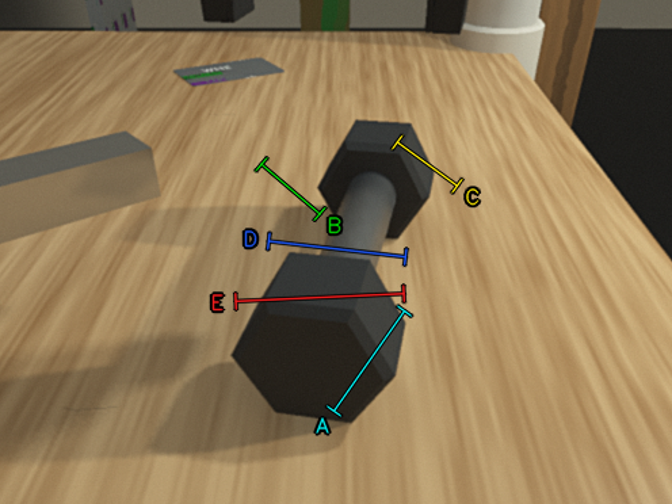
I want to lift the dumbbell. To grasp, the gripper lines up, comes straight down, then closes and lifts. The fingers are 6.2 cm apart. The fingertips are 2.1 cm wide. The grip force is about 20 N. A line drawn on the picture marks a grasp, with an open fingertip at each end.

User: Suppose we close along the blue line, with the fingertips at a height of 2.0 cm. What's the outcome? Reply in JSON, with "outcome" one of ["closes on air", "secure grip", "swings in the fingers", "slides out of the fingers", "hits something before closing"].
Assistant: {"outcome": "secure grip"}
